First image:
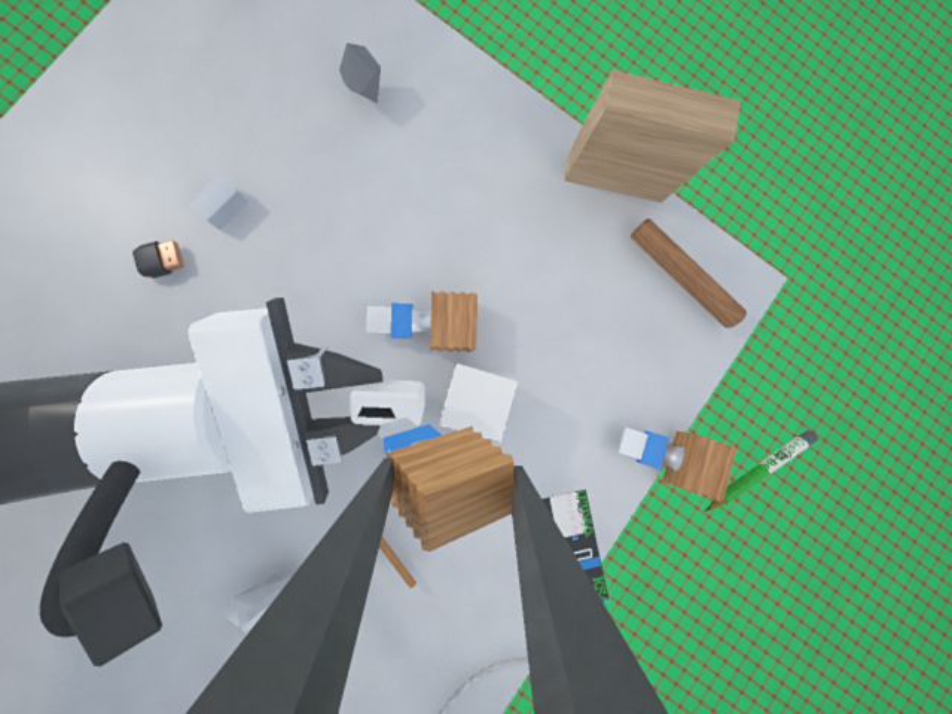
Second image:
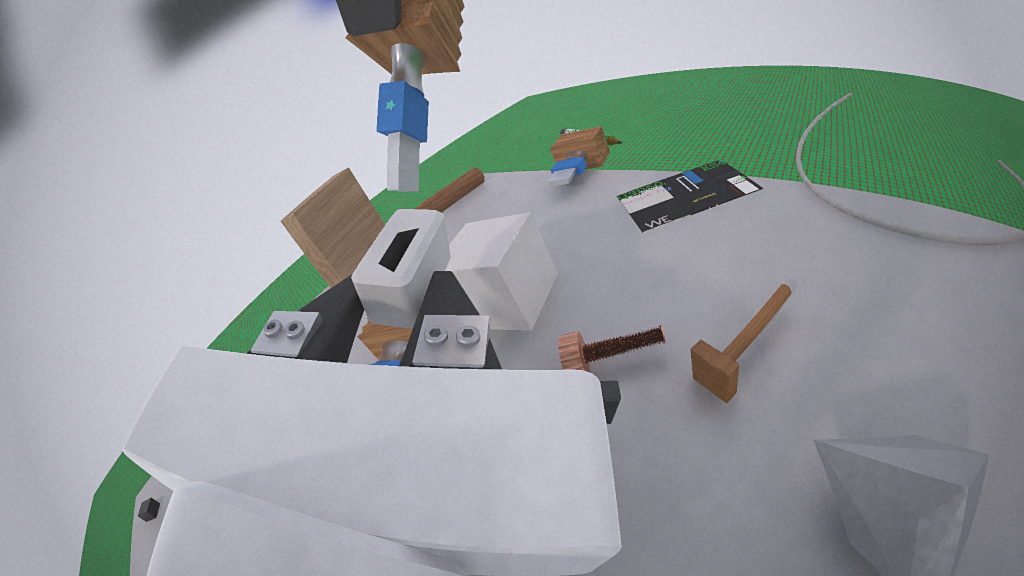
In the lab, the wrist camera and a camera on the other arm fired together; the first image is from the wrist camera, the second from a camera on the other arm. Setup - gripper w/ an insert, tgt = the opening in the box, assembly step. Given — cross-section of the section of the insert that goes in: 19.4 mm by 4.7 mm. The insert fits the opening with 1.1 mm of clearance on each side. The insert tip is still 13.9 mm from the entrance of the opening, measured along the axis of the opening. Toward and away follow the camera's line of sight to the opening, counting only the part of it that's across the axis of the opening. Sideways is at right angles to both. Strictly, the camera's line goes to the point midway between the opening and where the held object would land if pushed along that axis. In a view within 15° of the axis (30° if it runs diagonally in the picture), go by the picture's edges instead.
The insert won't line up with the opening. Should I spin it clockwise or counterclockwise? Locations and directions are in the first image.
Spin it 4.7° clockwise.
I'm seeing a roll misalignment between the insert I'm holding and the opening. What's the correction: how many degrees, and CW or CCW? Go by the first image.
4.7° CW
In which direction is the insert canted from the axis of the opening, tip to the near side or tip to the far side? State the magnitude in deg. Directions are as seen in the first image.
14.6° to the far side
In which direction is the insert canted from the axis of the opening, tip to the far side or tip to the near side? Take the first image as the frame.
far side
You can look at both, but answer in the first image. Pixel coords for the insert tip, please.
[394, 424]
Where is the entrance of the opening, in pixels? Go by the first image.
[376, 412]
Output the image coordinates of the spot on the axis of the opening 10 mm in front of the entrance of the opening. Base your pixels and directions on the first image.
[372, 420]
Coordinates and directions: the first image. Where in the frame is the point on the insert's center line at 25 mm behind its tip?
[413, 444]
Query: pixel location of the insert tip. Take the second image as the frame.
[402, 190]
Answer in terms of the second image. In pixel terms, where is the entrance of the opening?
[397, 247]
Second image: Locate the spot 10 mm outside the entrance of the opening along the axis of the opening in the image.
[391, 222]
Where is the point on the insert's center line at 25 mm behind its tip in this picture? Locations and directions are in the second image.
[404, 115]
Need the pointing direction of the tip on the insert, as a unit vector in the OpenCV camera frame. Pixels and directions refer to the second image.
[-0.03, 0.97, 0.23]
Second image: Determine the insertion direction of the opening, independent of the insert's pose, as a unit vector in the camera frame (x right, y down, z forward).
[0.02, 0.71, 0.70]
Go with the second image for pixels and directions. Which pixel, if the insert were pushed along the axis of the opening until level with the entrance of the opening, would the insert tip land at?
[410, 226]
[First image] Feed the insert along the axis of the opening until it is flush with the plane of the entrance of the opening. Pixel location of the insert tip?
[398, 412]
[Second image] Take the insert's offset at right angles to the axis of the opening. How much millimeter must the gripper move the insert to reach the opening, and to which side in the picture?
6 mm to the left
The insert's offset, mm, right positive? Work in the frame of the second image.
6 mm
